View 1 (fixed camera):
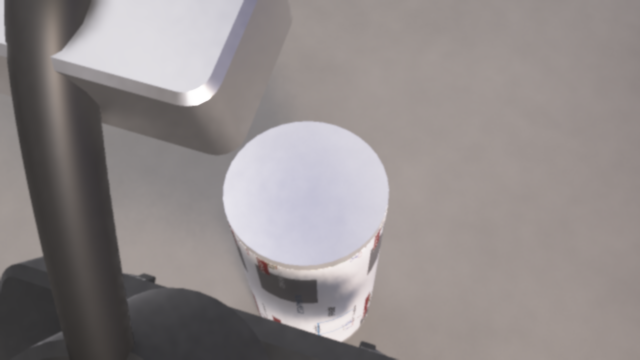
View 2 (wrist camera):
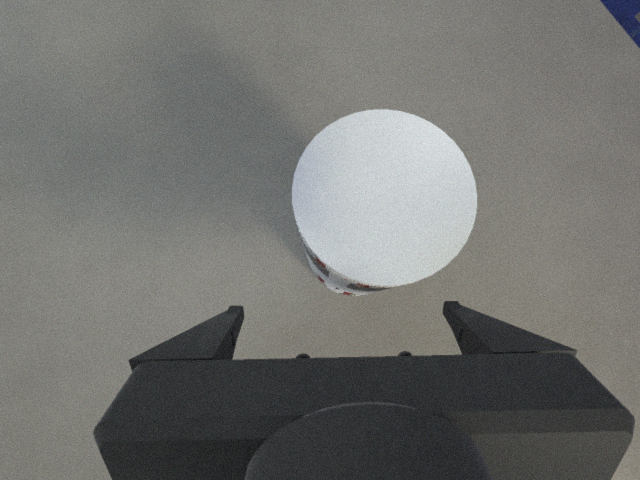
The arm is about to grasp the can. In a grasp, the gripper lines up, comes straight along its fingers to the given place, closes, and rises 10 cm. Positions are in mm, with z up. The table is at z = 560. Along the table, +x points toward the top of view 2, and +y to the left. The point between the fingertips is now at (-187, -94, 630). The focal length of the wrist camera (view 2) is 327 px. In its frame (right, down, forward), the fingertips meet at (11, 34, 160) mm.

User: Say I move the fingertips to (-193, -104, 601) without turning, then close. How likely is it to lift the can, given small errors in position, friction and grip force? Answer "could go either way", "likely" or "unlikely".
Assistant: unlikely

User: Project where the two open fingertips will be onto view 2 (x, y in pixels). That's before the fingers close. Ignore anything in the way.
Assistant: (273, 321) and (443, 317)
